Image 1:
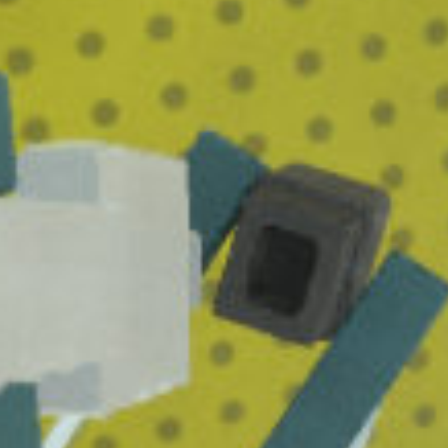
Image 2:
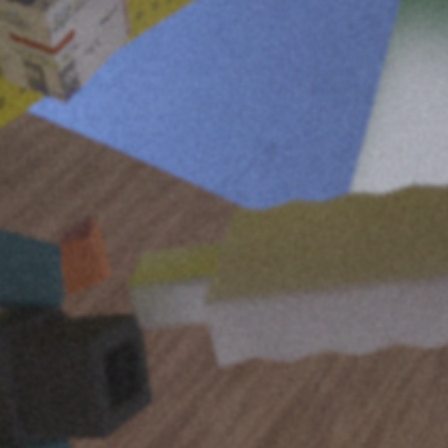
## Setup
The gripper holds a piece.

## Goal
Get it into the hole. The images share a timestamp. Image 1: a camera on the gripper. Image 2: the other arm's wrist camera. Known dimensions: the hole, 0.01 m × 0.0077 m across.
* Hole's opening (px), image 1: (279,271)
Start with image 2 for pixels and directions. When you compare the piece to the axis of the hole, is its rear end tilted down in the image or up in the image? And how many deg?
Up, 3 deg
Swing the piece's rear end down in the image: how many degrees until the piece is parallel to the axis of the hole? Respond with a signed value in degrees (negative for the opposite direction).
3
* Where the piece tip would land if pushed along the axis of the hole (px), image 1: (185,263)
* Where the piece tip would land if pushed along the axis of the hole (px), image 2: (102,293)
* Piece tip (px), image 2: (142,290)
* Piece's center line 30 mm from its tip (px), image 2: (390,262)
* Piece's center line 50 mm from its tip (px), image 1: (39,282)
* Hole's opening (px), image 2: (124,373)
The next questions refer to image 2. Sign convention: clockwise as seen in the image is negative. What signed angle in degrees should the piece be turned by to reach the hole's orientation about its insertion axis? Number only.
-19
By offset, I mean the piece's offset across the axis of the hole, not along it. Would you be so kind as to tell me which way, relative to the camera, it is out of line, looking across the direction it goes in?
Toward the camera
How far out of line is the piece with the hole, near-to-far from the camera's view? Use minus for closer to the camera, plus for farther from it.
-5.1 mm
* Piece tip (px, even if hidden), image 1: (173,269)
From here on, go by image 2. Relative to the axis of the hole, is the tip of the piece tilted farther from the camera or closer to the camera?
Closer
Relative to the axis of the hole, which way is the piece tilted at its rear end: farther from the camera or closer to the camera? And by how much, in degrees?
Farther, 6 deg
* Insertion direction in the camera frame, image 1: [0.32, -0.07, 0.95]
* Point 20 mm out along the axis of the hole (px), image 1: (246,296)
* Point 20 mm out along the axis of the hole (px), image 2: (271,370)
